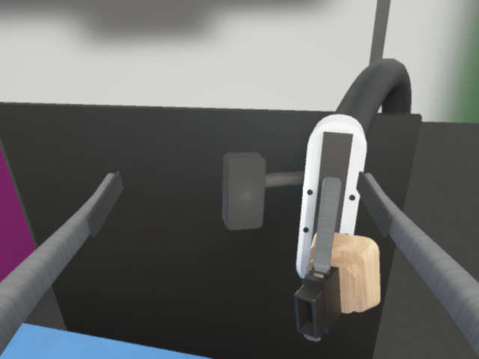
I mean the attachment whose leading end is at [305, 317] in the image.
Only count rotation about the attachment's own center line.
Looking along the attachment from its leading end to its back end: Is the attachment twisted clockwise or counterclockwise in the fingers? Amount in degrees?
counterclockwise, 10.2 degrees

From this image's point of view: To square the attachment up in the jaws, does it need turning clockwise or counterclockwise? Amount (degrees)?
clockwise, 10.2 degrees
